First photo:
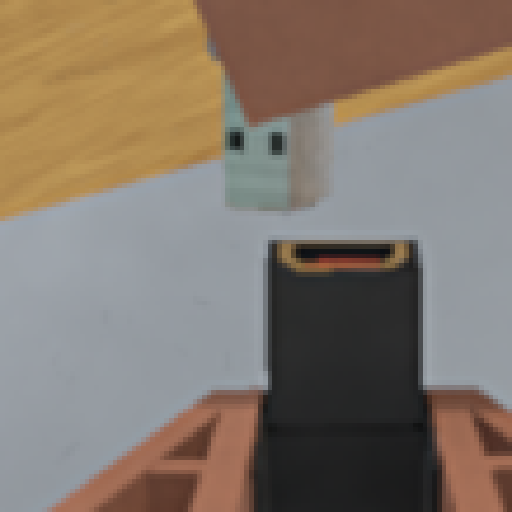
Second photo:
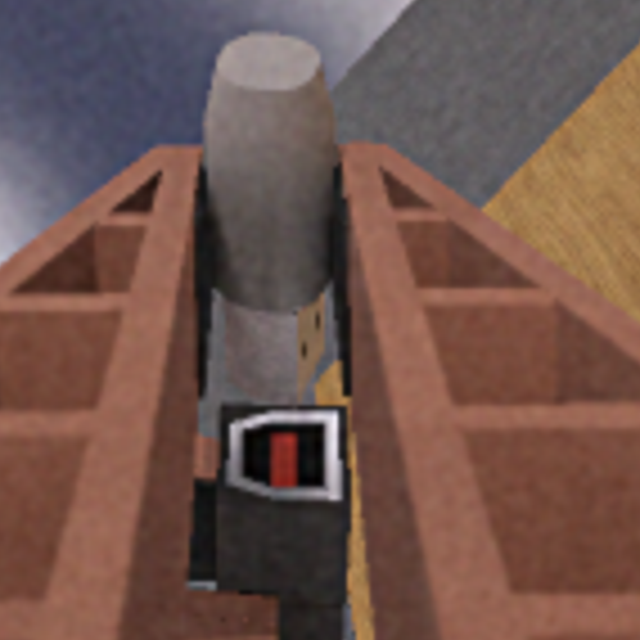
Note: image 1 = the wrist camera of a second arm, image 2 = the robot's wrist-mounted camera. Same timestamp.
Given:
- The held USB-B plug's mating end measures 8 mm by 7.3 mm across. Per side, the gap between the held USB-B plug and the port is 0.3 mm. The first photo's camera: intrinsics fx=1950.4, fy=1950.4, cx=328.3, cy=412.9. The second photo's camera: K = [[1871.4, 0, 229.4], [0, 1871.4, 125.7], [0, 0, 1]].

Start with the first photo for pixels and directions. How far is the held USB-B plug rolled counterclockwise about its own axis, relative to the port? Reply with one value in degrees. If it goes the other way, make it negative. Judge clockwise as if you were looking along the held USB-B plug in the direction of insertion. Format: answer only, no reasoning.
-19
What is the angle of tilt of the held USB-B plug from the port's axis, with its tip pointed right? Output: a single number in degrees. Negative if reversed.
-1
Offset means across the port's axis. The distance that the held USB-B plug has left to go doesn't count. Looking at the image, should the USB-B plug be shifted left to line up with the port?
No
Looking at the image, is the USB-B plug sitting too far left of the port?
Yes
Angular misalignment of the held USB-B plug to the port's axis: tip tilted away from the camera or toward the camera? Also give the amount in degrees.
Away, 2°
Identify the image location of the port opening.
(343, 255)
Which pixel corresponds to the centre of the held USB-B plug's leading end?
(272, 201)
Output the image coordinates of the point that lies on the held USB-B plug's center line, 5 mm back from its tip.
(272, 141)
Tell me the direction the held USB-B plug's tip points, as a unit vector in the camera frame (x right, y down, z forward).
[-0.01, 0.94, 0.33]
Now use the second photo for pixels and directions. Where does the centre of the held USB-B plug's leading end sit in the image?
(273, 371)
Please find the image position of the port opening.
(283, 454)
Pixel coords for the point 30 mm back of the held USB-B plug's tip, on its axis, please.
(269, 116)
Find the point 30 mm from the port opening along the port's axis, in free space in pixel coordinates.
(291, 200)
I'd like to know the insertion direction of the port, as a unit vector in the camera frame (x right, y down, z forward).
[-0.01, 0.81, 0.59]
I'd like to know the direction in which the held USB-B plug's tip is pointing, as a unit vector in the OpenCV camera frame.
[0.03, 0.79, 0.61]
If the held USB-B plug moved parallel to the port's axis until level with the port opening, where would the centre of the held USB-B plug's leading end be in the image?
(272, 409)
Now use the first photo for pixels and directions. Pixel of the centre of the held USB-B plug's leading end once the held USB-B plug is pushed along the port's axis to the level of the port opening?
(273, 258)
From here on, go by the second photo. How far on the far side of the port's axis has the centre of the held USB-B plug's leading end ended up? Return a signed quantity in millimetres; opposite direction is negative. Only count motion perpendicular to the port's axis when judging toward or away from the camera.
5.8
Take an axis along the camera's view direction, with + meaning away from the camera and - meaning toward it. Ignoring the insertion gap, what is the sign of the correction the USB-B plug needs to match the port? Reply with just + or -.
-
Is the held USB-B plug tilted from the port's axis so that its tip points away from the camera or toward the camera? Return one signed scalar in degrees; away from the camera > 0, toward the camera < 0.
1
